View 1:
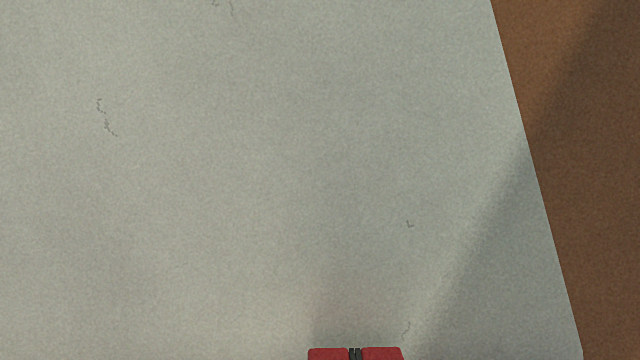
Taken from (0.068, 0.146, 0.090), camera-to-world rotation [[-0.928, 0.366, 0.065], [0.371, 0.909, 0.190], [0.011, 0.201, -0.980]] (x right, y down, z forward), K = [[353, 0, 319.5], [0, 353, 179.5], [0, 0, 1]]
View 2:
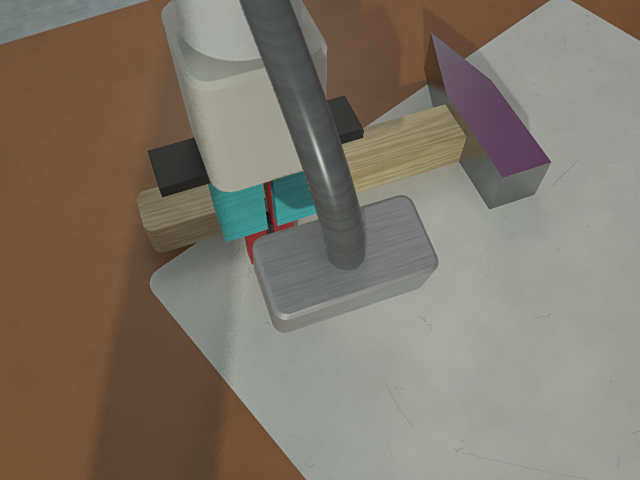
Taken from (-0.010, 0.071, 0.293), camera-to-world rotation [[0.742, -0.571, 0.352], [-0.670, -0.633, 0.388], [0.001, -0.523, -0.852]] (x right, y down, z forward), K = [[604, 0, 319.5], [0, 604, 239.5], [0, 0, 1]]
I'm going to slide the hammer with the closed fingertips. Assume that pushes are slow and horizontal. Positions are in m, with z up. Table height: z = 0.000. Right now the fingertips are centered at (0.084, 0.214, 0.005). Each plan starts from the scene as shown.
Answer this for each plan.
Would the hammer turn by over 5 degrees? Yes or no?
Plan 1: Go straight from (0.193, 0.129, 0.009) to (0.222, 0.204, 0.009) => No
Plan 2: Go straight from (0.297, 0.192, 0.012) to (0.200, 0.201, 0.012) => Yes
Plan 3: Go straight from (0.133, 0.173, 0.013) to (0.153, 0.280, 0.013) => Yes
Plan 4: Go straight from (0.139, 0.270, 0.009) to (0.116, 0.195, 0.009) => Yes
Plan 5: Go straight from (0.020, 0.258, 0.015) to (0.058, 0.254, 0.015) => No
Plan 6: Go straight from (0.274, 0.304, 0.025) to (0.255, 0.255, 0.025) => No
